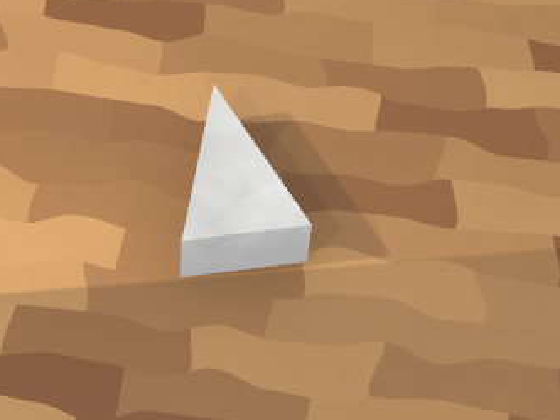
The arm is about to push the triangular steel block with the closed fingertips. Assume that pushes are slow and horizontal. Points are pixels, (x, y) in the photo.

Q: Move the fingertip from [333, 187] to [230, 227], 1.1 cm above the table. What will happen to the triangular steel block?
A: It slides, and turns clockwise by about 30° (seen from above).

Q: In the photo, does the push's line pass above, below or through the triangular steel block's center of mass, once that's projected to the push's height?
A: Below it

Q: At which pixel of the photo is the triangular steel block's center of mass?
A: [234, 199]
